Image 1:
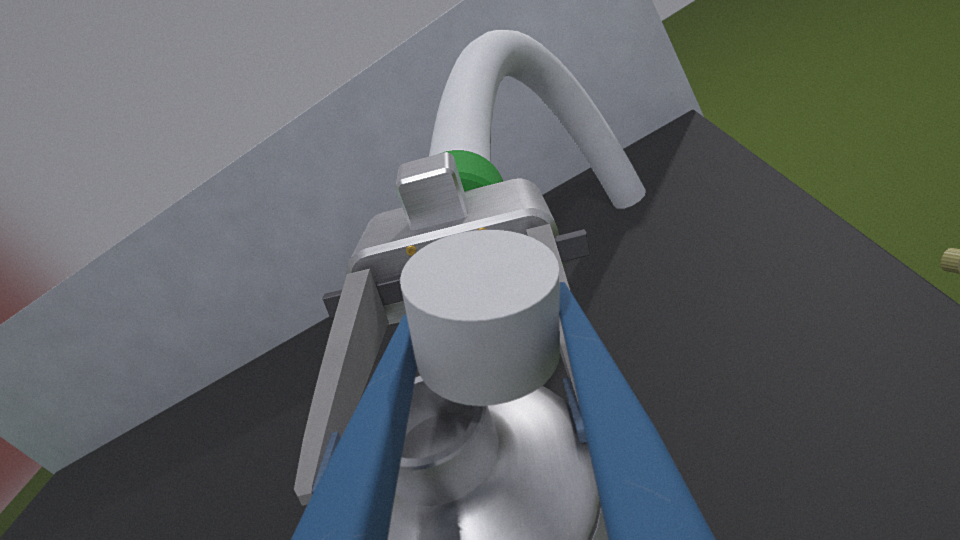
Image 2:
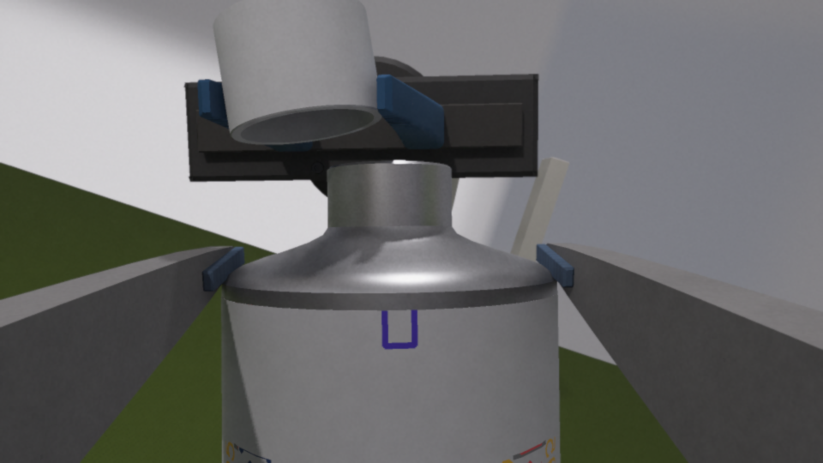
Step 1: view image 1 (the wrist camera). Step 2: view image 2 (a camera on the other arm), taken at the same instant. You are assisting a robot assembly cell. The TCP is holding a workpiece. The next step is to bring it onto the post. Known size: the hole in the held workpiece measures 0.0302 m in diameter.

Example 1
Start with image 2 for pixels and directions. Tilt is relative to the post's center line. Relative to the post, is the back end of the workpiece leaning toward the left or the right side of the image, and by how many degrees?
Toward the left side, 9 degrees

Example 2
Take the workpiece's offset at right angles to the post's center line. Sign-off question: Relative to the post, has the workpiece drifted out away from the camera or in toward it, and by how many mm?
In toward the camera, 5.7 mm

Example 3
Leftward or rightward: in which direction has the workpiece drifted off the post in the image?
Leftward

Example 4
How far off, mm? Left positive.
18.7 mm
